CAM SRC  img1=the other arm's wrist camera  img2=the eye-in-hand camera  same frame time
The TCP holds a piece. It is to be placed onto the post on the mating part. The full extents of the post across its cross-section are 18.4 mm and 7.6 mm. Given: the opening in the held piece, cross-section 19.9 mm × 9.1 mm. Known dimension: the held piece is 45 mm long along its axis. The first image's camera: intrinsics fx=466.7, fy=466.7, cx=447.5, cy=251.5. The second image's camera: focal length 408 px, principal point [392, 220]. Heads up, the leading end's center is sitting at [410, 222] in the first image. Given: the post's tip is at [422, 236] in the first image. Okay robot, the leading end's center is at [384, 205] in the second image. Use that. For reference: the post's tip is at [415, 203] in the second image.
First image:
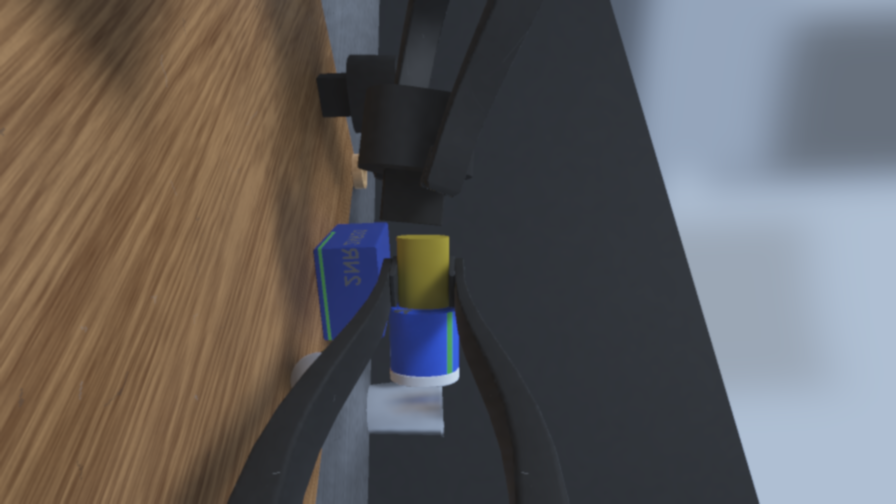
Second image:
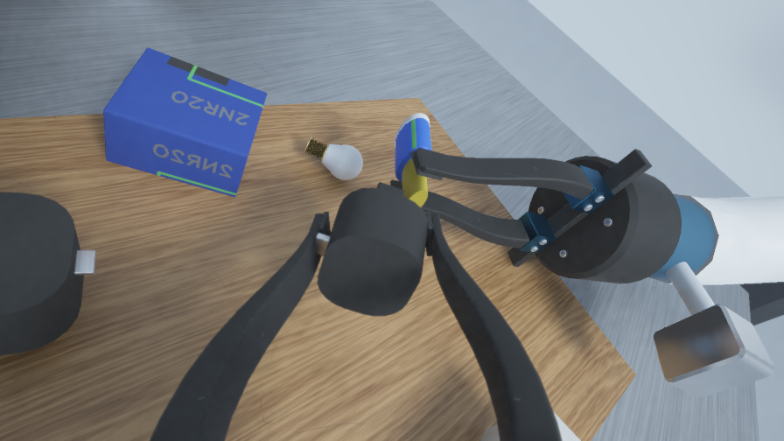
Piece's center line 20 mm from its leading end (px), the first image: [414, 169]
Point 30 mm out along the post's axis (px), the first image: [421, 149]
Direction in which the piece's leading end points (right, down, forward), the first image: [-0.09, 0.99, 0.06]
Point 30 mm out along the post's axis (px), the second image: [417, 256]
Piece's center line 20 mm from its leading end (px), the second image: [377, 233]
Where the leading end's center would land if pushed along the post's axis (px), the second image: [384, 200]
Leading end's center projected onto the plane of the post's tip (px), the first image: [410, 230]
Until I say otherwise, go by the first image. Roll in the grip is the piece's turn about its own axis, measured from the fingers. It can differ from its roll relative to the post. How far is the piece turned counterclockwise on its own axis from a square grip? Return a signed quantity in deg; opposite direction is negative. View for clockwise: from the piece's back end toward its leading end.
-20
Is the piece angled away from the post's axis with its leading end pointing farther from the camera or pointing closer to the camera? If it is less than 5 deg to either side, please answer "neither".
Closer
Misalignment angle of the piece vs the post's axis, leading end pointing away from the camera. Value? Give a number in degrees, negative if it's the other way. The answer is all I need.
-10
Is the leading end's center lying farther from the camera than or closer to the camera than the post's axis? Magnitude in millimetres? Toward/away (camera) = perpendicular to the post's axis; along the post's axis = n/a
13 mm farther
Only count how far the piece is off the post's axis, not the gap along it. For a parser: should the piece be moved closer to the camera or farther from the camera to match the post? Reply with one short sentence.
It should be moved closer to the camera.
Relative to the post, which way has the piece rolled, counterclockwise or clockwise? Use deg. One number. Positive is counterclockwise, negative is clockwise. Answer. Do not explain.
10
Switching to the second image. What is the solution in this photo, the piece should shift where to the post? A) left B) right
B
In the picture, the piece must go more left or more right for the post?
More right
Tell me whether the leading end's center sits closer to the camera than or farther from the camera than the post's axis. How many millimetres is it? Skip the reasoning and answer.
2 mm closer
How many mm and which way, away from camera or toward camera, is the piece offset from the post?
2 mm toward the camera.
